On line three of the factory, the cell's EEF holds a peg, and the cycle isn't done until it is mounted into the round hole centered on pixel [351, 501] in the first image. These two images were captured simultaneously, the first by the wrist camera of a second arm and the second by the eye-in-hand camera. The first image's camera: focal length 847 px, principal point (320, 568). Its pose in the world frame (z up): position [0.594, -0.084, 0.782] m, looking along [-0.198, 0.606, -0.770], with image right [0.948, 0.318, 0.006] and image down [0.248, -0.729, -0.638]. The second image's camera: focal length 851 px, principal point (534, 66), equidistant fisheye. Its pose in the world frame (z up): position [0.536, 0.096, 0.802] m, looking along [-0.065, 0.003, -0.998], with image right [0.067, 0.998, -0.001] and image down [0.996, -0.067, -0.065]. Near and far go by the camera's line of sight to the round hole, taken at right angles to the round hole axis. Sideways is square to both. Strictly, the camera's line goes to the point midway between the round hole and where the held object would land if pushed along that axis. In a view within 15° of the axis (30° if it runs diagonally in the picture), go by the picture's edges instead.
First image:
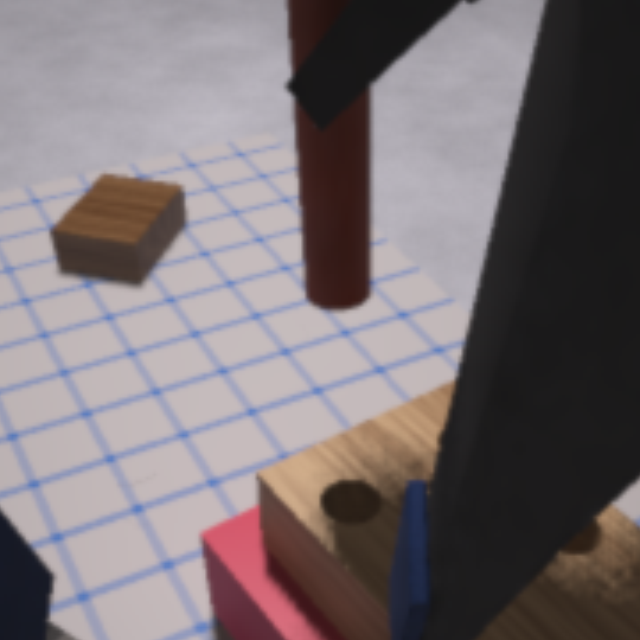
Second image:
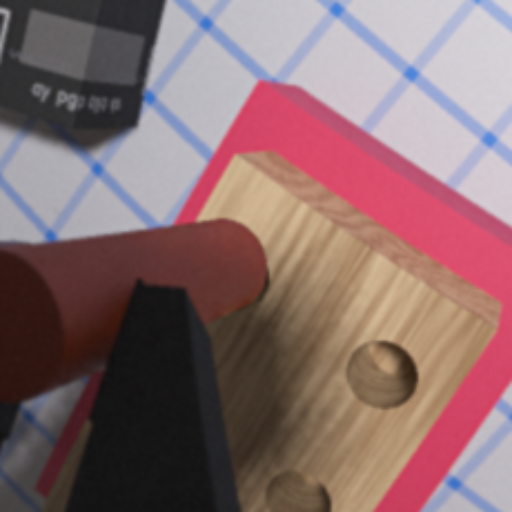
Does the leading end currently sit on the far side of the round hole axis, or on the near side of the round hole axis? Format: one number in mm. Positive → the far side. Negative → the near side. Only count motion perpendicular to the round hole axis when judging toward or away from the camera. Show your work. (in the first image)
The first image: leading end at (338, 292), round hole at (351, 501)
The second image: leading end at (224, 264), round hole at (235, 275)
Let g be the gap along the axis, d the offset away from the first image's camera, and s the offset to the right in the first image
s ≈ -4.1 mm
In the first image it looks 39.3 mm out along the axis: 0.7 g + 0.72 d + 0.01 s = 39.3
In the second image it looks 0.8 mm out along the axis: 0.38 g - 0.92 d + 0.12 s = 0.8
Solving: g = 40.5 mm, d = 15.3 mm
So: 15.3
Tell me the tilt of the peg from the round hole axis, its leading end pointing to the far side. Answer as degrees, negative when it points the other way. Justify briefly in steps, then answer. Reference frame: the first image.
If it were straight, the peg would be seen about 58° from end-on
It's seen about 59° from end-on
Its rear end leans 59 - 58 = 1° to the far side, so its leading end points to the near side
So: -1
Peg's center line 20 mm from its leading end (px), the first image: (335, 187)
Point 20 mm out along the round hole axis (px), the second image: (195, 295)
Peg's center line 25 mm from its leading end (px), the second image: (144, 287)
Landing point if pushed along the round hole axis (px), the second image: (302, 229)
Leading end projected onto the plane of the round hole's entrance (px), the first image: (334, 451)
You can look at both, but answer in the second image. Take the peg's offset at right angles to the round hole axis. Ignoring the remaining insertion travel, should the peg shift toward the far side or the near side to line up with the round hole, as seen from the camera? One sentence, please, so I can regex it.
It should shift toward the far side.
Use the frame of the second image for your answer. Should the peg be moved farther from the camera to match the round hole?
Yes
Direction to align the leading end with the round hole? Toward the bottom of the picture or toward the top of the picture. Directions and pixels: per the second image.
Down
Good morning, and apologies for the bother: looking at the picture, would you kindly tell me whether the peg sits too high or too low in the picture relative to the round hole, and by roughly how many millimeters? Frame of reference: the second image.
Too high, by 2.3 mm
